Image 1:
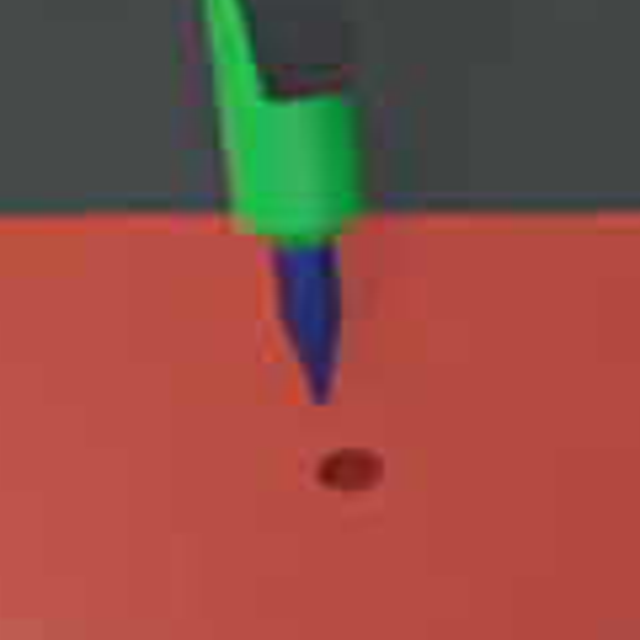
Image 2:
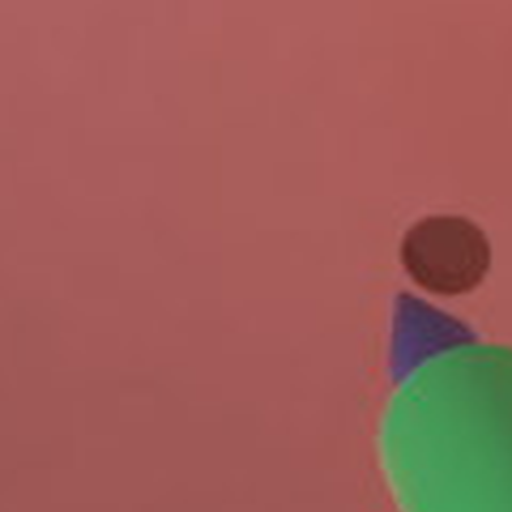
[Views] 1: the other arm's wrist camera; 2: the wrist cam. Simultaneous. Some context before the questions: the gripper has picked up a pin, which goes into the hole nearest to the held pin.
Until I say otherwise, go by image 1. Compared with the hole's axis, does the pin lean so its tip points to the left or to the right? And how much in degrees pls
0°
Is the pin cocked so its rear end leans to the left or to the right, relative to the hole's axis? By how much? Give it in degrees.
0°
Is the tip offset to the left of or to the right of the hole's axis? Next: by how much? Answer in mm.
1.9 mm left
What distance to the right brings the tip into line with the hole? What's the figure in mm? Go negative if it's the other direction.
1.9
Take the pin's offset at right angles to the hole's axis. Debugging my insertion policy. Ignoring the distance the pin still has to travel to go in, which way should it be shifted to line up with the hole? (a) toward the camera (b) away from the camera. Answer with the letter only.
b
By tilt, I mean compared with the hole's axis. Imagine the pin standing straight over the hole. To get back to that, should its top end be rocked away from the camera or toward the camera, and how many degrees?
Toward the camera, 21 degrees.
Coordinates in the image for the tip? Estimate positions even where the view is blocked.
(322, 407)
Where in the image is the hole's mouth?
(351, 470)
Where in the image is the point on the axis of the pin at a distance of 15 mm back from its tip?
(302, 241)
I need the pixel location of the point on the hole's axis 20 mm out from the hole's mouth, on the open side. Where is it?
(331, 294)
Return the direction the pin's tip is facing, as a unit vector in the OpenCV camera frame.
[0.06, 0.89, 0.45]
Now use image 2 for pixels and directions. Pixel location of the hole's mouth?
(446, 255)
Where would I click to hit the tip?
(402, 296)
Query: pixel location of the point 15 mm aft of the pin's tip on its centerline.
(461, 410)
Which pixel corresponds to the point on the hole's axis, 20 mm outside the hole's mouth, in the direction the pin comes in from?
(405, 416)
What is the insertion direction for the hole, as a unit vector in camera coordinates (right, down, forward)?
[0.07, -0.30, 0.95]
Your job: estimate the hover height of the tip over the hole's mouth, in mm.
8.9
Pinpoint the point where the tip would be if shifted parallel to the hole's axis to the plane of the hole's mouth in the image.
(420, 230)
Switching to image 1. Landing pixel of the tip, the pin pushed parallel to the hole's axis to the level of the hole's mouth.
(331, 483)
